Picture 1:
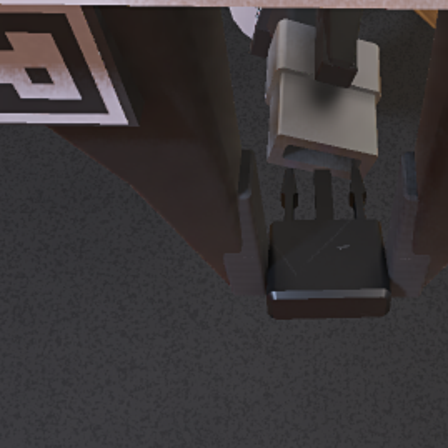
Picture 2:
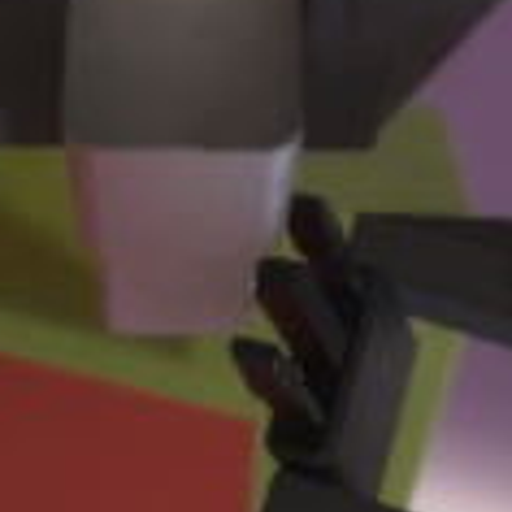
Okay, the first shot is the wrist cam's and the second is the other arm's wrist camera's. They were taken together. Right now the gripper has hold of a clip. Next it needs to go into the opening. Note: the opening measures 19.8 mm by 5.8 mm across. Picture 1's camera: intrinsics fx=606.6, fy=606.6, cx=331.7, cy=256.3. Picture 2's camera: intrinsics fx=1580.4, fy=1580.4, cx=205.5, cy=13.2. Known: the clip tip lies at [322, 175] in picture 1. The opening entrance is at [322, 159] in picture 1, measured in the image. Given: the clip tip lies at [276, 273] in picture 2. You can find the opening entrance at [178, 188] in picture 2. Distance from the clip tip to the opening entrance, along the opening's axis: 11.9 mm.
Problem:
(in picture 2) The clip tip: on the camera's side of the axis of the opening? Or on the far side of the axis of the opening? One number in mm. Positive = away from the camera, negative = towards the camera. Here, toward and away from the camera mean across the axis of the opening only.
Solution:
-2

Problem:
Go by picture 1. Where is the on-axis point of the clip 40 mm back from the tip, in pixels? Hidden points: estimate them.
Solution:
[329, 308]

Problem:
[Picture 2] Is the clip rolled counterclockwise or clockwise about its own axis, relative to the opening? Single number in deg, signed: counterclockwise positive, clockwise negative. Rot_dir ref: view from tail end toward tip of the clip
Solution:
18

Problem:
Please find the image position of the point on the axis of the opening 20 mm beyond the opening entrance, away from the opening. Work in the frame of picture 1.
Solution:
[321, 227]

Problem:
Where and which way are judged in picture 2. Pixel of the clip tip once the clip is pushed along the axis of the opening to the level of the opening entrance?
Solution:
[285, 221]

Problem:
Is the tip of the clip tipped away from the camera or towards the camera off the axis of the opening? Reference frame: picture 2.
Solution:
away

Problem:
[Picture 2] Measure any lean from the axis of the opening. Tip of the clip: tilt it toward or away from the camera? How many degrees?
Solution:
Toward, 2°

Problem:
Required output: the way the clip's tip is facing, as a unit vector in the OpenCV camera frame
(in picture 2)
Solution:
[-0.29, -0.55, -0.79]

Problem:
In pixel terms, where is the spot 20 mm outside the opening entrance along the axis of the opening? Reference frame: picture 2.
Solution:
[176, 275]

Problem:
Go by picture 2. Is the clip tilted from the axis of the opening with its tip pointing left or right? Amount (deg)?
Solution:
left, 18 deg

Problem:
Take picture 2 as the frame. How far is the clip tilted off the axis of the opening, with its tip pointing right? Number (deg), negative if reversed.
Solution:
-18

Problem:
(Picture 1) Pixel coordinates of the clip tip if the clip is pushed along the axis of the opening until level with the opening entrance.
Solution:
[322, 134]

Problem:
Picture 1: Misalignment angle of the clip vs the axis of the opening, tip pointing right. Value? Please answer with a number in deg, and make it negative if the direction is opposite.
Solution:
-2

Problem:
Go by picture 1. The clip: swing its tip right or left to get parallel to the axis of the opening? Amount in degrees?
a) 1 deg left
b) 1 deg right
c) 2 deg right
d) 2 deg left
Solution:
c
